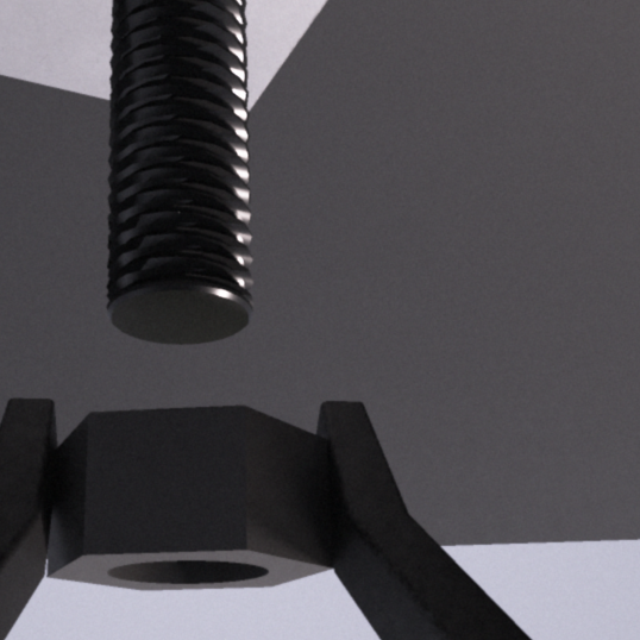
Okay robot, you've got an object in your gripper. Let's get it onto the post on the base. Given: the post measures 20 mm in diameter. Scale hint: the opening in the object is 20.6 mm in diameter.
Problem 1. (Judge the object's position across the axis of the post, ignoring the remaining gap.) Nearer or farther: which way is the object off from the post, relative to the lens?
Farther
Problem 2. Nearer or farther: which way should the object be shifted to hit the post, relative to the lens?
Nearer
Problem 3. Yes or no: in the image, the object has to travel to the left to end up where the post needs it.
Yes
